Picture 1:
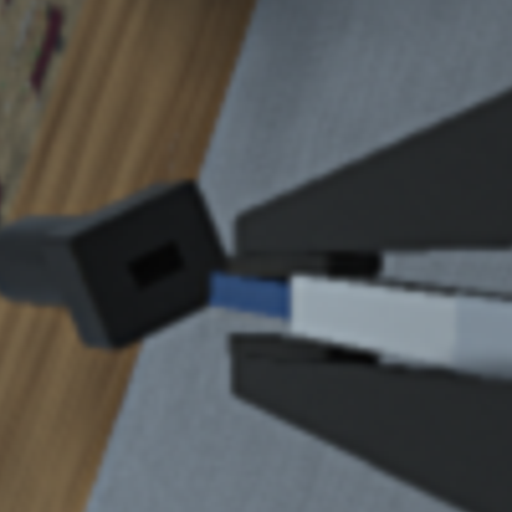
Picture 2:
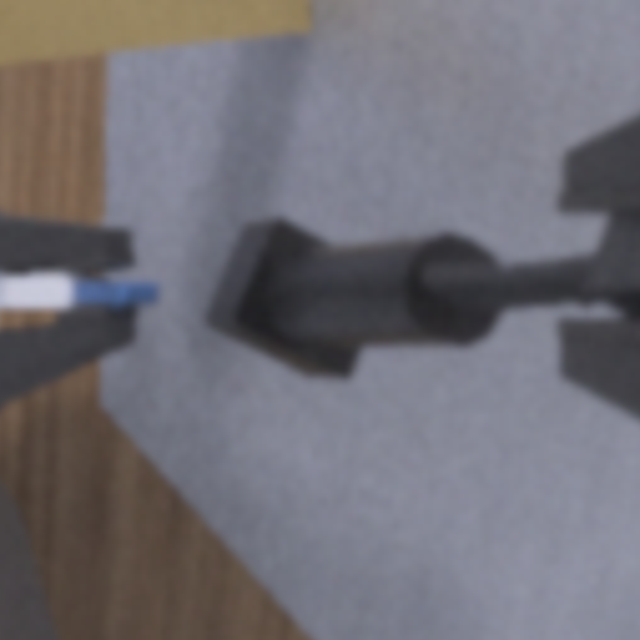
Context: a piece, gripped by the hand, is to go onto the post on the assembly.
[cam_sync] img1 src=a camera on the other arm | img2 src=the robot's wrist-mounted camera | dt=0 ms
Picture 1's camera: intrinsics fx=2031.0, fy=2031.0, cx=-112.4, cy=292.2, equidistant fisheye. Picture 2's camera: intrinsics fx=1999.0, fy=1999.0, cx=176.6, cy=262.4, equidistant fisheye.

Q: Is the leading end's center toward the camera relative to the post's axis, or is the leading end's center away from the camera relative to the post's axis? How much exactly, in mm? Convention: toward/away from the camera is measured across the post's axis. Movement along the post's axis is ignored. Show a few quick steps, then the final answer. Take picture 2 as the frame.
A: Picture 2: leading end at [279, 301], post at [142, 293]
Picture 1: leading end at [156, 265], post at [237, 289]
Let g be the gap along the axis, d the offset away from picture 2's camera, and s the offset downward in picture 2
s ≈ 0.6 mm
In picture 2 it looks 15.0 mm out along the axis: 0.37 g + 0.93 d = 15.0
In picture 1 it looks 8.2 mm out along the axis: 0.39 g - 0.91 d + 0.13 s = 8.2
Solving: g = 30.3 mm, d = 4.1 mm
Answer: 4.1 mm away
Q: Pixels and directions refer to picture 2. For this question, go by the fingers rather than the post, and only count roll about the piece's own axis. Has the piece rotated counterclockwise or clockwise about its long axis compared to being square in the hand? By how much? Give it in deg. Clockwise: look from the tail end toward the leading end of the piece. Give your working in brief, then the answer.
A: Across its leading end, its midline runs from [257, 352] to [301, 249]
Square in the fingers, that would run from [280, 358] to [279, 244]
So it's rolled about 25° clockwise
Answer: 25° clockwise
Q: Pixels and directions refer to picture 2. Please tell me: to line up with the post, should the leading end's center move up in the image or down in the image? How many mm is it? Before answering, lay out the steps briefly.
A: Leading end at [279, 301], post at [142, 293]
Gap along the axis ≈ 30.2 mm
Pushed straight on, it lands at [173, 298]
Its miss has a component of 4.8 px down in the image
Scale that way ≈ 8.2 px/mm
Offset = 4.8 / 8.2 = 0.6 mm
Answer: 0.6 mm up
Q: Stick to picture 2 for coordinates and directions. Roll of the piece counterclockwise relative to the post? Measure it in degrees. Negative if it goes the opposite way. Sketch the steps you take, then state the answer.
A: Across its leading end, its midline runs from [257, 352] to [301, 249]
Matched to the post, that would run from [280, 358] to [279, 244]
So it's rolled about 25° clockwise
Answer: -25
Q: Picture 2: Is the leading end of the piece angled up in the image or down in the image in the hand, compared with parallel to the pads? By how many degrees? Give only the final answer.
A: 3° down
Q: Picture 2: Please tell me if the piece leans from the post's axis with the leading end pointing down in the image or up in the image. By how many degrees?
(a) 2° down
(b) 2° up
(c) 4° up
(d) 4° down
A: a
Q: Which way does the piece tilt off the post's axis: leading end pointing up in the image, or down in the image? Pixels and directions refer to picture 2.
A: Down
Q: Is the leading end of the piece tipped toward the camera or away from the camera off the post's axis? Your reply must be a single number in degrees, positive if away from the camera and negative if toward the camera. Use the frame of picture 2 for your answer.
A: 1
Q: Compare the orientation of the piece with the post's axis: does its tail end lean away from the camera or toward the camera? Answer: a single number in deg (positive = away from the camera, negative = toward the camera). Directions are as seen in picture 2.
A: -1
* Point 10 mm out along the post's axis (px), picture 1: [193, 282]
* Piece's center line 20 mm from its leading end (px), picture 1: [86, 262]
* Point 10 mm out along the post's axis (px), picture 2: [173, 293]
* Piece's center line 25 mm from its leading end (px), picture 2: [385, 294]
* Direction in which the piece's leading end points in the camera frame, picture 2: [-0.36, 0.04, 0.93]
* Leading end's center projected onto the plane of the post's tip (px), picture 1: [282, 283]
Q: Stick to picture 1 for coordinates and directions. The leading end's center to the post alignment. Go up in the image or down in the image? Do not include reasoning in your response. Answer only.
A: Down
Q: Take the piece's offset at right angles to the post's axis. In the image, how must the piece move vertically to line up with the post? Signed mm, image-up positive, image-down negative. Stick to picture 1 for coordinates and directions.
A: -1.1 mm
